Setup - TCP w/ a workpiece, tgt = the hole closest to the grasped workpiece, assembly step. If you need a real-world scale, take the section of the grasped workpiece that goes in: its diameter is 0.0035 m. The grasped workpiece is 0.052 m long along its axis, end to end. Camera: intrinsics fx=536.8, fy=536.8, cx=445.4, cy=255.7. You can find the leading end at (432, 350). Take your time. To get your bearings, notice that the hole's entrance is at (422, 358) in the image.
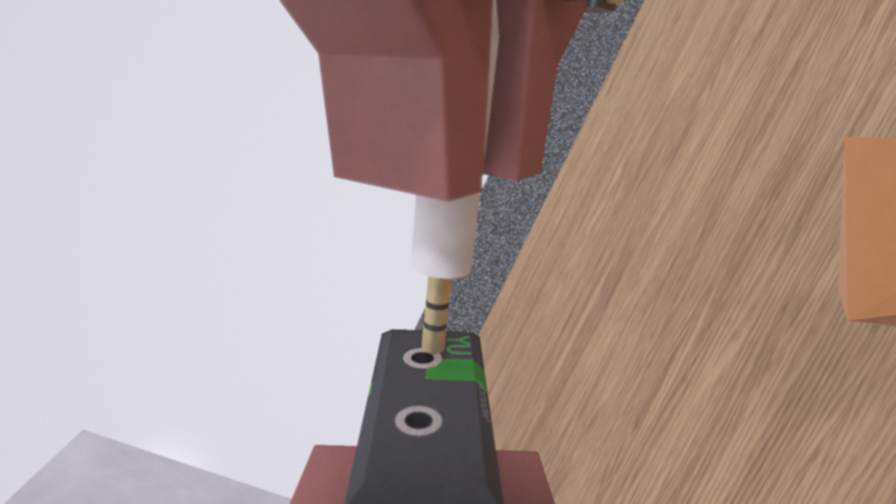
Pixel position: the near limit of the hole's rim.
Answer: (422, 364)

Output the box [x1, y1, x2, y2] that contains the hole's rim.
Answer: [410, 352, 434, 364]

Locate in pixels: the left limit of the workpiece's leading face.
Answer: (424, 349)

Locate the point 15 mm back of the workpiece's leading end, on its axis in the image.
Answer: (441, 259)

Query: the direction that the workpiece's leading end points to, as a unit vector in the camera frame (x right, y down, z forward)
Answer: [-0.09, 0.93, 0.35]

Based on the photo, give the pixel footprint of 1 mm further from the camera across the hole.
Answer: 3.3

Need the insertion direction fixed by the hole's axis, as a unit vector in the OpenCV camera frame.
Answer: [-0.04, 0.94, 0.34]

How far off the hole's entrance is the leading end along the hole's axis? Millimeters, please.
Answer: 2.2 mm

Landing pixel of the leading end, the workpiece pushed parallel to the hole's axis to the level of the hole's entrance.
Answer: (432, 362)

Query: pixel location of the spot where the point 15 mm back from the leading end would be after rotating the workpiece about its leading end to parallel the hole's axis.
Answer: (436, 258)

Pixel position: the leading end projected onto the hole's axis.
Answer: (422, 345)

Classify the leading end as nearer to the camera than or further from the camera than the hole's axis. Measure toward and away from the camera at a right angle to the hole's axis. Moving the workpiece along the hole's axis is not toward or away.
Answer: Nearer

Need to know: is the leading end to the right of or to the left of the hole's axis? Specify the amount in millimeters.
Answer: 1.5 mm right

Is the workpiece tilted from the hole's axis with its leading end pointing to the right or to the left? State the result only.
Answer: Left

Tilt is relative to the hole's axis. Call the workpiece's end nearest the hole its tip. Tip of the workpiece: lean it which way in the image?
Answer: Right

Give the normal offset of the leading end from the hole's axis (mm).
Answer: 2.0
